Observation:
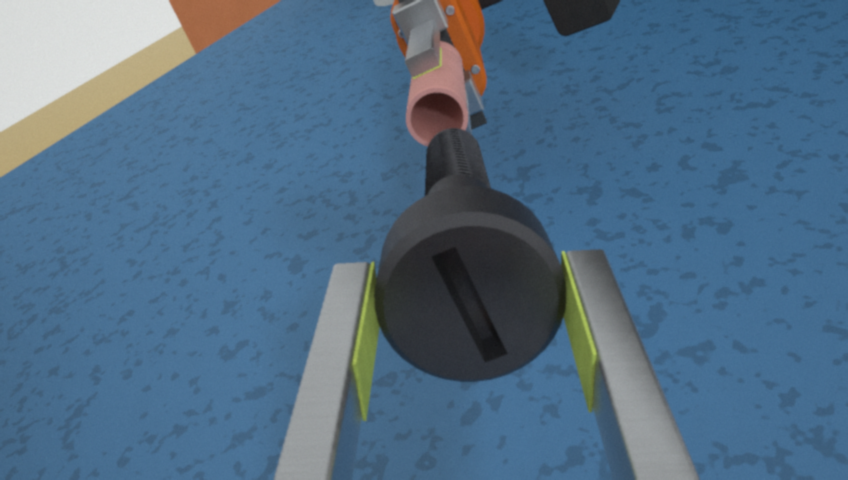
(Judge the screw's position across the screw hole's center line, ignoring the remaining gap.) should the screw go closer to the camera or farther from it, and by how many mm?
closer to the camera, 4 mm
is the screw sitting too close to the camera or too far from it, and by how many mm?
too far from the camera, 4 mm
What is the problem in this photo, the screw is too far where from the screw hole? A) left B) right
B
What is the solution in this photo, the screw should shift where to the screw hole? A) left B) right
A
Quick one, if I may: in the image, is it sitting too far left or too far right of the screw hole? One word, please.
right
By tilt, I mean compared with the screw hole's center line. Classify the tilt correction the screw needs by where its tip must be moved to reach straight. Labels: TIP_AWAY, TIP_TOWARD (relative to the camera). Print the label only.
TIP_TOWARD
